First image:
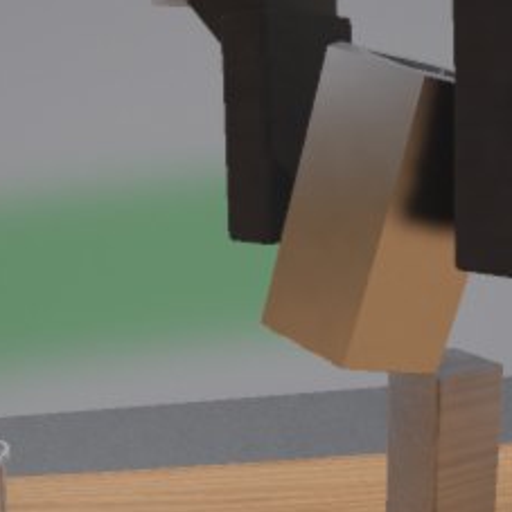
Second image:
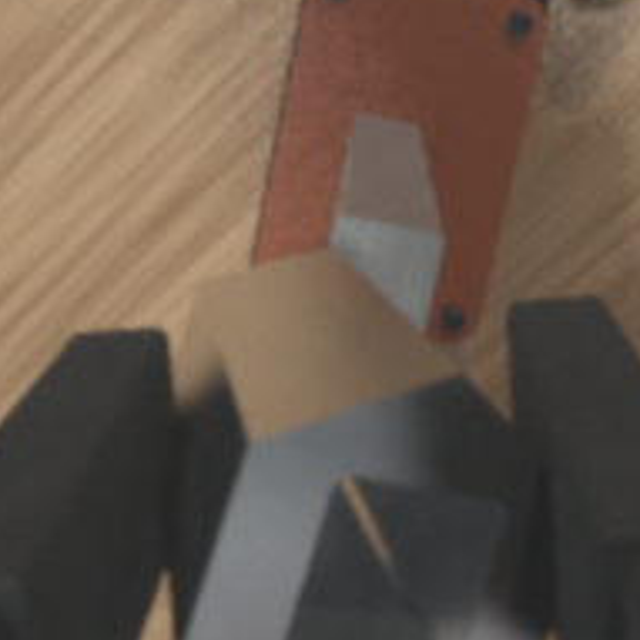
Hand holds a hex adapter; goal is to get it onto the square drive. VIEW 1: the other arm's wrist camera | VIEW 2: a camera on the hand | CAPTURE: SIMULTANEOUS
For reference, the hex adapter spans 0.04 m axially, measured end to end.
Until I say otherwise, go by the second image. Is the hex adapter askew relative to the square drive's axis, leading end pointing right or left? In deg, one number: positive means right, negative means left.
-16

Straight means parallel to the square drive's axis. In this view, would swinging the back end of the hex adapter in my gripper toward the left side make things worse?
No

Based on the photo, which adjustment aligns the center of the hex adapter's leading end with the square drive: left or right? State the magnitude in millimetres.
right, 8.8 mm

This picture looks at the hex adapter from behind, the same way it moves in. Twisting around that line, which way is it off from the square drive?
Clockwise.

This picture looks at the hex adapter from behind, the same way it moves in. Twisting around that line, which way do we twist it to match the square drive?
Counterclockwise.

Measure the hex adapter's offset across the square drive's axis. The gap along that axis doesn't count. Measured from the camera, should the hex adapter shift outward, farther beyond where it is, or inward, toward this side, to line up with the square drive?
Inward

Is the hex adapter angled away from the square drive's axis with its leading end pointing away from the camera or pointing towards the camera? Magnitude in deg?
away, 8°

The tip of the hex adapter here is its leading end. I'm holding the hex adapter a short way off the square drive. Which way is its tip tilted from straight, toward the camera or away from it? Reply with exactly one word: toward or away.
away
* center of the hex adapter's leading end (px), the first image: (353, 332)
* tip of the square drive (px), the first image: (445, 362)
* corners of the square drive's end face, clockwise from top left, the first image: (385, 358), (451, 346), (506, 365), (438, 379)
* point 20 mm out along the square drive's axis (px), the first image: (447, 226)
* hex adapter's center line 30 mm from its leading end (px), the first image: (408, 136)
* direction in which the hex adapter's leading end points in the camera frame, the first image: [-0.20, 0.87, 0.45]
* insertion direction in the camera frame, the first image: [0.05, 0.95, 0.30]
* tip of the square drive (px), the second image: (380, 277)
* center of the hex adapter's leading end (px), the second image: (289, 372)
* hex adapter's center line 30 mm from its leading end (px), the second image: (358, 509)
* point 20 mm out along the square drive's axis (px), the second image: (379, 357)
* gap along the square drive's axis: 4.4 mm
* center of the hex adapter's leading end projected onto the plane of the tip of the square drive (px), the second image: (293, 354)
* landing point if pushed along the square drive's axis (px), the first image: (353, 361)

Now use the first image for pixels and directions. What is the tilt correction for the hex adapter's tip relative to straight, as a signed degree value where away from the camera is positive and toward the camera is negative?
-7°

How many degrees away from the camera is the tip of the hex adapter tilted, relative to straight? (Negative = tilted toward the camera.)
7°

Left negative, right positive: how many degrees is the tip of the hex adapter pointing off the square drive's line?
-16°

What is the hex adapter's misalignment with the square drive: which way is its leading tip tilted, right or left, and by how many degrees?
Left, 16 degrees
